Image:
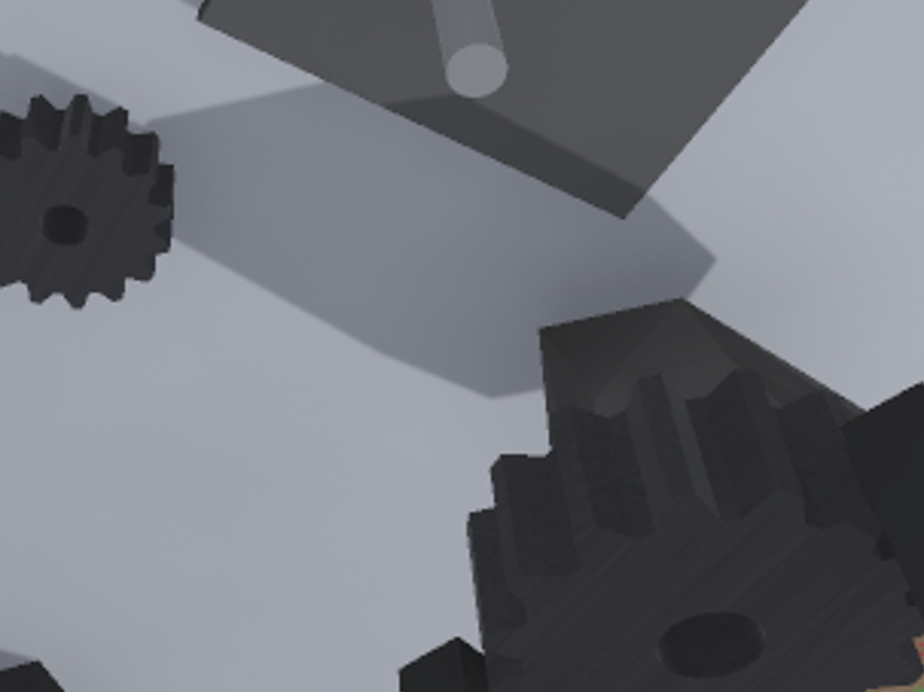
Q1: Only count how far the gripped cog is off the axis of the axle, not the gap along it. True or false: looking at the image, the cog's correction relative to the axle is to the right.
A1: False

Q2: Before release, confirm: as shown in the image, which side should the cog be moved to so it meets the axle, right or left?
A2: Left

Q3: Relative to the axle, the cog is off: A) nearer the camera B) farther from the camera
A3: B

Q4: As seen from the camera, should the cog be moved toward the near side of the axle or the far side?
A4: near
